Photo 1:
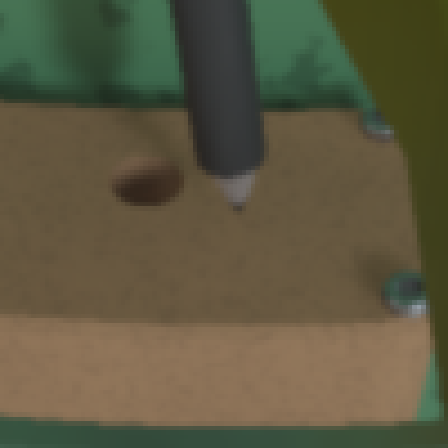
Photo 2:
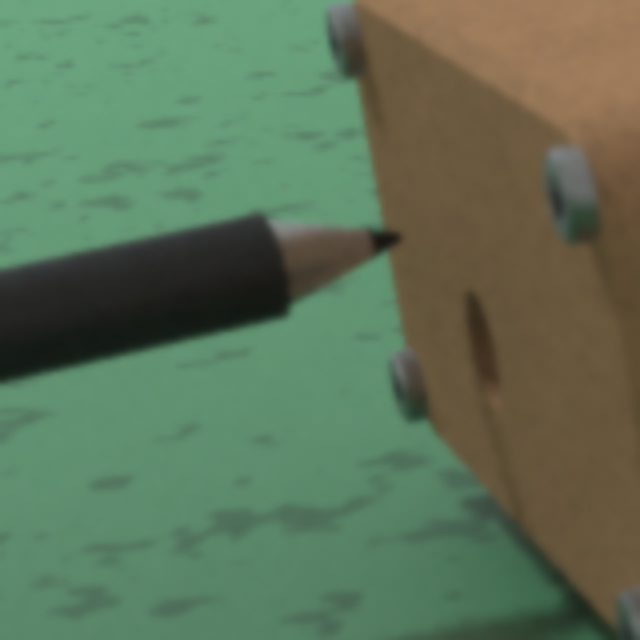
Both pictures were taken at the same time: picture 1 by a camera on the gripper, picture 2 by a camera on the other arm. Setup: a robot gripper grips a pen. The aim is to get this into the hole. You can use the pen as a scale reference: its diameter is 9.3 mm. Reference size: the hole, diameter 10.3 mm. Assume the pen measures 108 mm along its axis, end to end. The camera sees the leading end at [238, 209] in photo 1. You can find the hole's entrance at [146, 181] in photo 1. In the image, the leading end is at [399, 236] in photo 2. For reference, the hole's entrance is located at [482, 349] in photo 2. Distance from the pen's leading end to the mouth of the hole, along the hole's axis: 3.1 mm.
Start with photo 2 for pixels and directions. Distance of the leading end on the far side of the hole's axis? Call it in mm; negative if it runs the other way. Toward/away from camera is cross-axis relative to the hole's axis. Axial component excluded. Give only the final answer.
+10.3
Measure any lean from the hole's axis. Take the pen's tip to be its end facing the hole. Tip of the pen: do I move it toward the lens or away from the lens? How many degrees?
Toward the lens, 7°
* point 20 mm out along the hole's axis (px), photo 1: [145, 80]
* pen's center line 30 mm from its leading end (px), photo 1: [216, 49]
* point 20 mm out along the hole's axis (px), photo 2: [247, 398]
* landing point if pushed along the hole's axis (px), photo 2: [433, 230]
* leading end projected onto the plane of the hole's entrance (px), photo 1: [238, 223]
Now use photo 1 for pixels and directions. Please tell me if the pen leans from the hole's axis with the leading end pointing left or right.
right
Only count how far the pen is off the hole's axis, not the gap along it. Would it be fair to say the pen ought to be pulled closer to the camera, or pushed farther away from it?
pushed
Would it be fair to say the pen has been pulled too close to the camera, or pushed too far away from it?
pulled
